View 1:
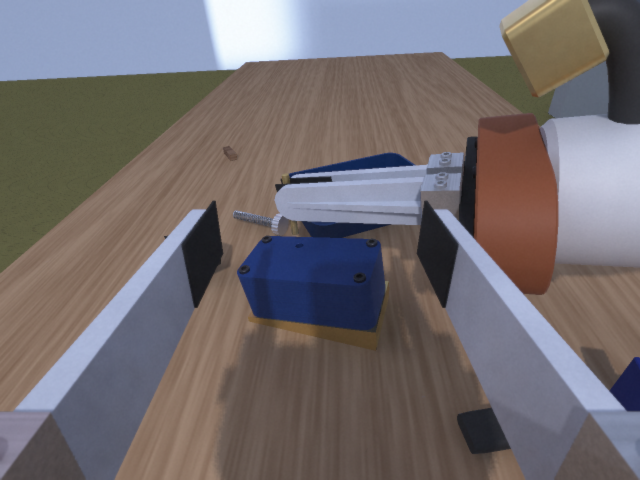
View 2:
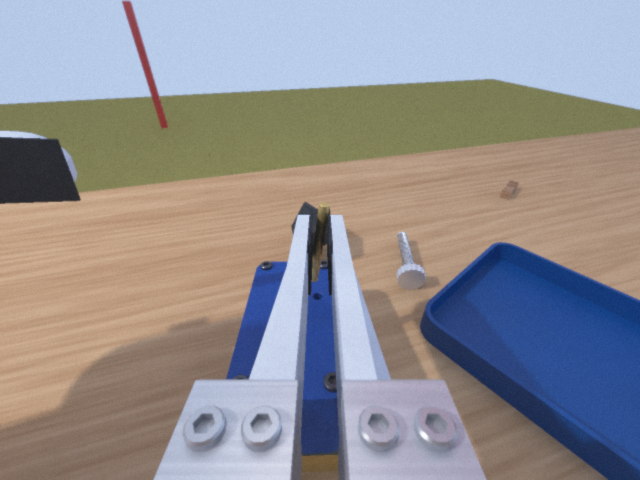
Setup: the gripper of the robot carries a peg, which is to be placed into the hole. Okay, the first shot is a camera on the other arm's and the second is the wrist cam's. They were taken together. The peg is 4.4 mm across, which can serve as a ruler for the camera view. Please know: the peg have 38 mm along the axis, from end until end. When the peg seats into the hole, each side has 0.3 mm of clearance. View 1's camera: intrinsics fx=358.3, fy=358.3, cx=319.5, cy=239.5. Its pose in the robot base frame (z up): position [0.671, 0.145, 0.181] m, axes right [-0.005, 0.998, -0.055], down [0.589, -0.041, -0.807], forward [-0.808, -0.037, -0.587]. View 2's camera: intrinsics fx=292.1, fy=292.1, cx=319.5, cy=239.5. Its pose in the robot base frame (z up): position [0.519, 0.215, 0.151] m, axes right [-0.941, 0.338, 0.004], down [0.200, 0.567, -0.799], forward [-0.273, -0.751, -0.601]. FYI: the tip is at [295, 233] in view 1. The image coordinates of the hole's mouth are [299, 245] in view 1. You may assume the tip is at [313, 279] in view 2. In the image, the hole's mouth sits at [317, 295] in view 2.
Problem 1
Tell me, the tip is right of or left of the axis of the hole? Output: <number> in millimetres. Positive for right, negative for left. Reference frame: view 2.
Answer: -2.1
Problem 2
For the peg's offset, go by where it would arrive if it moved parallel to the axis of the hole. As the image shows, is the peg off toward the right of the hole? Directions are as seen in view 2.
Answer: No
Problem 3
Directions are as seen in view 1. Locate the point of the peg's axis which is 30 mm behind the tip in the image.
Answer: [287, 188]
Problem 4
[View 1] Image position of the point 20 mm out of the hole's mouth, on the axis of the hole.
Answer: [292, 219]
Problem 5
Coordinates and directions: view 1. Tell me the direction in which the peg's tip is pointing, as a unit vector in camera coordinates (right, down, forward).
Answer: [0.13, 0.89, 0.44]
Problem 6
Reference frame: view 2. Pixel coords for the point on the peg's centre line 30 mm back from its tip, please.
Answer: [321, 222]
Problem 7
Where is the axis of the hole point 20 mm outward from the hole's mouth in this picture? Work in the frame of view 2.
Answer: [317, 261]
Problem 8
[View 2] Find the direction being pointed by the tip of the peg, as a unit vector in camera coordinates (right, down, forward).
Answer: [-0.13, 0.86, 0.49]
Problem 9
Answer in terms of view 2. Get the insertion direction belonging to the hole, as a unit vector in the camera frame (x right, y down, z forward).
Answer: [0.00, 0.87, 0.49]
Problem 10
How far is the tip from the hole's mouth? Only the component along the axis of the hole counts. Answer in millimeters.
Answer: 10.6 mm
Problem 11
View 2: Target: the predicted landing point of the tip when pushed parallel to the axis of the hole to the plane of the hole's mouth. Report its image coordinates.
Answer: [313, 296]
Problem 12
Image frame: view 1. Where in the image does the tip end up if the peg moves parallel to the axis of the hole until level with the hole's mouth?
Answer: [299, 247]
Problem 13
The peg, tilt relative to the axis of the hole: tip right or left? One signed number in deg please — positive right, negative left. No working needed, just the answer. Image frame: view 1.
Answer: -5
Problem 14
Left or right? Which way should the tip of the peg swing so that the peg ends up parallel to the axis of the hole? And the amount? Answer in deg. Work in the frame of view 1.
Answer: Right, 5°
